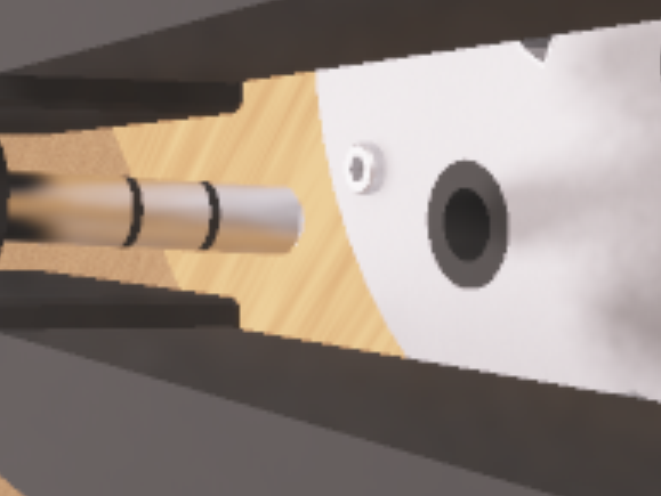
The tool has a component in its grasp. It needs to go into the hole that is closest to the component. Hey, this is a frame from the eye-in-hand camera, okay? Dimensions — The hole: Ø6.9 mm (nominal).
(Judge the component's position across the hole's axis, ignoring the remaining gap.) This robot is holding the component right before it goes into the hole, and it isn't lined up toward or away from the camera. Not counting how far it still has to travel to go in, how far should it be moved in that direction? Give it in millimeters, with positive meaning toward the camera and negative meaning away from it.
+4.8 mm

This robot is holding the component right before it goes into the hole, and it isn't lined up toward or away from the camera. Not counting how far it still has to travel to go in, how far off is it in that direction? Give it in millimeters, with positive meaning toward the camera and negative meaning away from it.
-4.8 mm

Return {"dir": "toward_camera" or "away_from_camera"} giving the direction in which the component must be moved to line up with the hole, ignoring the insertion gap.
{"dir": "toward_camera"}

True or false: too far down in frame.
False

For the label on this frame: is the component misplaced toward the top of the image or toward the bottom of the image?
Top

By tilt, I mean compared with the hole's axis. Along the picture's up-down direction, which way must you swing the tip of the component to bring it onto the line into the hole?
Upward
